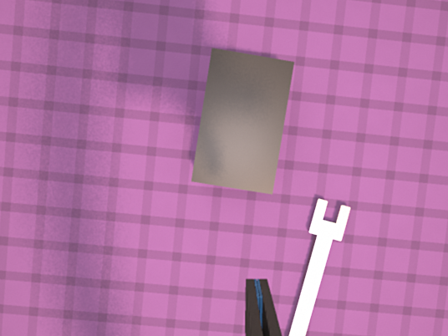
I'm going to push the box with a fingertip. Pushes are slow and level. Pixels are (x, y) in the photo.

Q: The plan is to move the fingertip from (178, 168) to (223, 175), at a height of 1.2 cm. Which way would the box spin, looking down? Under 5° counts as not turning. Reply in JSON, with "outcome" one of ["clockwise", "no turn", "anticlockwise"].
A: {"outcome": "anticlockwise"}

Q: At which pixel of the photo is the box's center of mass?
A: (241, 125)

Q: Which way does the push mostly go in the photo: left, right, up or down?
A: right
